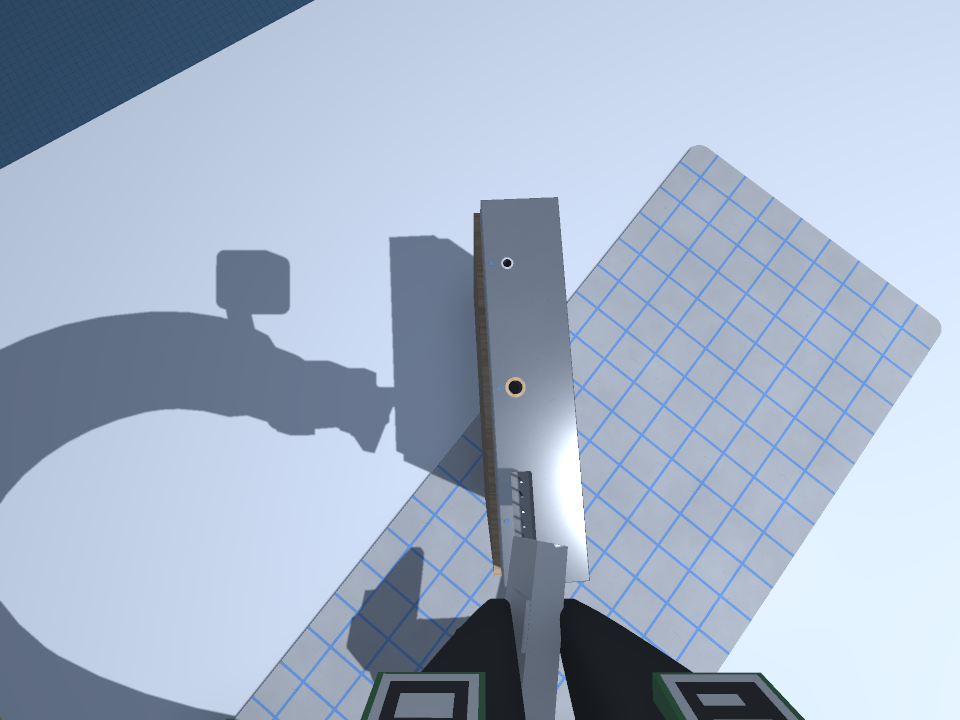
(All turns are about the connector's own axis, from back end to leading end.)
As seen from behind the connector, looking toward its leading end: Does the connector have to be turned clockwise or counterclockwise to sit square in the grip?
counterclockwise
